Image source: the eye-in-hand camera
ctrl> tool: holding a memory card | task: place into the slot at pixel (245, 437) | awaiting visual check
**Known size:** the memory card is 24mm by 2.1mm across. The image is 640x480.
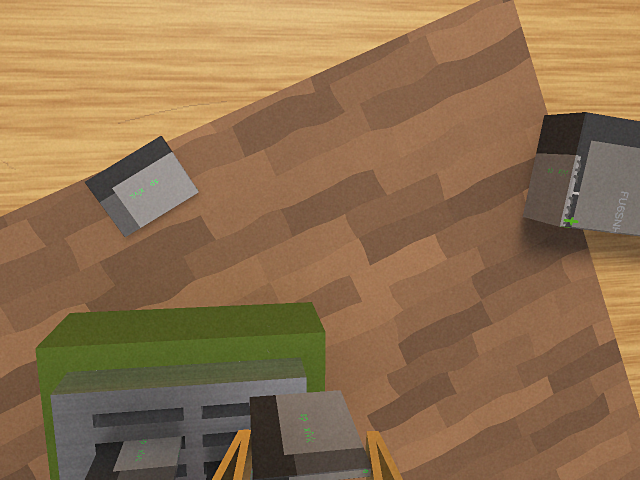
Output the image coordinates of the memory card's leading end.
(295, 396)

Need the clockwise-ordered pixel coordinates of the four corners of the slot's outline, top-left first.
(202, 434), (286, 427), (286, 439), (202, 447)

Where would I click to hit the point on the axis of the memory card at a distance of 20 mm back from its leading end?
(305, 442)

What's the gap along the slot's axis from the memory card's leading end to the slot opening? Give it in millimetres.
24.5 mm

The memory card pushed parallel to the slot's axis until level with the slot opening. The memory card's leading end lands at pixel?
(286, 356)

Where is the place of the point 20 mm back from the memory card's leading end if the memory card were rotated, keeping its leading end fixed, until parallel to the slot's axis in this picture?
(305, 442)

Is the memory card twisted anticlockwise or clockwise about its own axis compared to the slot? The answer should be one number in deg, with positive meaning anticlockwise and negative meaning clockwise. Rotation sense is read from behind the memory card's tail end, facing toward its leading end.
0.0

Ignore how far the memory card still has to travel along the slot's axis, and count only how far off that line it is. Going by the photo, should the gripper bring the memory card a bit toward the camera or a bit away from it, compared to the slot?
A bit away from the camera, 25.3 mm.

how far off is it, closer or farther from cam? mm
closer, 25.3 mm

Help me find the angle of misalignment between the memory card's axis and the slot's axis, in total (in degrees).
0.2°
